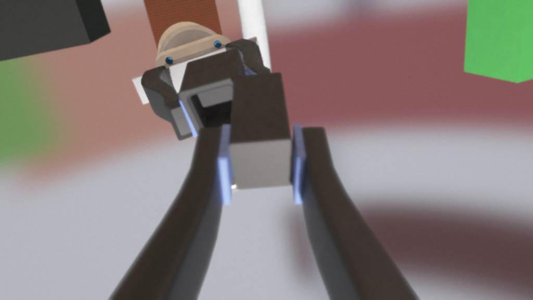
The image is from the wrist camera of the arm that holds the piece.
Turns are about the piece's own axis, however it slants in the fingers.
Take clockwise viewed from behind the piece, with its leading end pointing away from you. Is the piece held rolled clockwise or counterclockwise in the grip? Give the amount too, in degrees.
4.0 degrees counterclockwise

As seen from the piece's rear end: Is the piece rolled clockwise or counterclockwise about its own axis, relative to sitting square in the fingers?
counterclockwise
